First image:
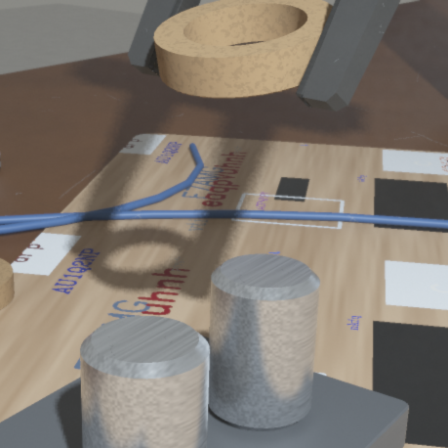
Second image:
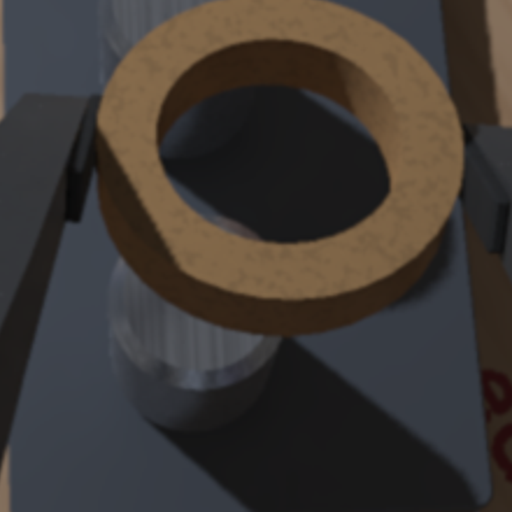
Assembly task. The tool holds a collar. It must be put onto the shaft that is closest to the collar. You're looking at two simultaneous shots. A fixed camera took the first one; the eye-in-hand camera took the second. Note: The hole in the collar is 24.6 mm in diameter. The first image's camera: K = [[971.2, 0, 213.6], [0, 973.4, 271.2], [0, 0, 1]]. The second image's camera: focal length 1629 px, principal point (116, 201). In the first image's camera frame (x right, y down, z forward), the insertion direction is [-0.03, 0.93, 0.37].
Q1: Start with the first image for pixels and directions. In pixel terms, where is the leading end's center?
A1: (249, 62)
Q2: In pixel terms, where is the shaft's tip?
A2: (265, 270)
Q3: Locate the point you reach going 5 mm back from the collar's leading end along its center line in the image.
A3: (246, 38)
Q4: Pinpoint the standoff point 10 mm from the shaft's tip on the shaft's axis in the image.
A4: (268, 226)
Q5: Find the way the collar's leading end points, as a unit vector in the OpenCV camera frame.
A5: [0.13, 0.84, 0.53]
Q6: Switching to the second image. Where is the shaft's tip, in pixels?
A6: (199, 296)
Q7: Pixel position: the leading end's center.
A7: (272, 180)
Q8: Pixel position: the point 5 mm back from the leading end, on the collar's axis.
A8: (276, 154)
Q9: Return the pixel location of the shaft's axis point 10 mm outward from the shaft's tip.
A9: (202, 275)
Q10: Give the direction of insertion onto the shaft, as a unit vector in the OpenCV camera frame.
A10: [0.01, 0.31, 0.95]
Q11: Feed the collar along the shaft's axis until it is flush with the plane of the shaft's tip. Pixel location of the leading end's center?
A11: (245, 290)
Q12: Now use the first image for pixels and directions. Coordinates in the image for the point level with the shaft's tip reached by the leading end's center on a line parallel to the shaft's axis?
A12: (241, 264)
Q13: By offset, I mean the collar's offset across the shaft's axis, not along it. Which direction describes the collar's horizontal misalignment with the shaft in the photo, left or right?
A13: Left
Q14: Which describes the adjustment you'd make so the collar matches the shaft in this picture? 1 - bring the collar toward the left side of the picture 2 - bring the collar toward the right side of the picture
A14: 2
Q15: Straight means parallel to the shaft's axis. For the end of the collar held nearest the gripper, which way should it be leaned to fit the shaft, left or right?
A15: right
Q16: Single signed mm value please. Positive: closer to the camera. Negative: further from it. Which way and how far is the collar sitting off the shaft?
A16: -2.7
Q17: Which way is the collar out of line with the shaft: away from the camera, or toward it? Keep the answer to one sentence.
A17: It is out of line away from the camera.
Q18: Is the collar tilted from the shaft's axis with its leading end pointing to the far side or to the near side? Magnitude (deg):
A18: 11° to the far side
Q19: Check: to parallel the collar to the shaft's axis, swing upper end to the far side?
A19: yes
